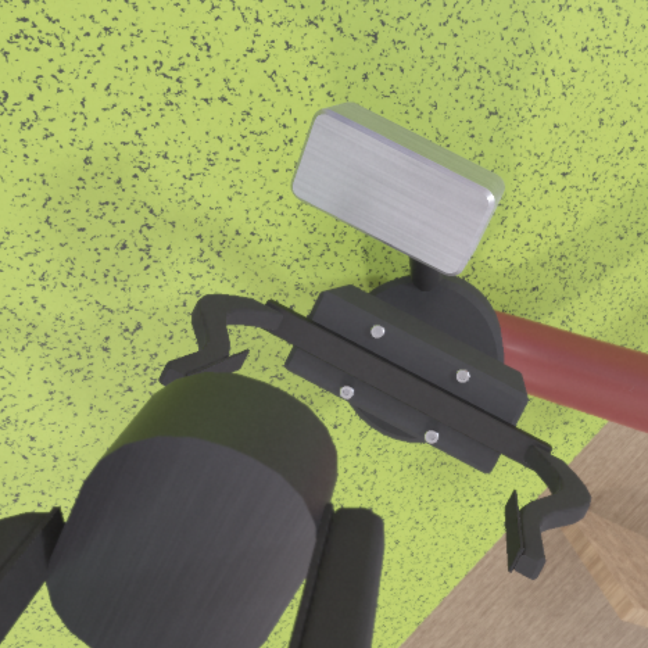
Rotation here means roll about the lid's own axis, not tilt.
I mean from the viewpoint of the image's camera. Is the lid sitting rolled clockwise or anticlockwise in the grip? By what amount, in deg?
Clockwise, 30°
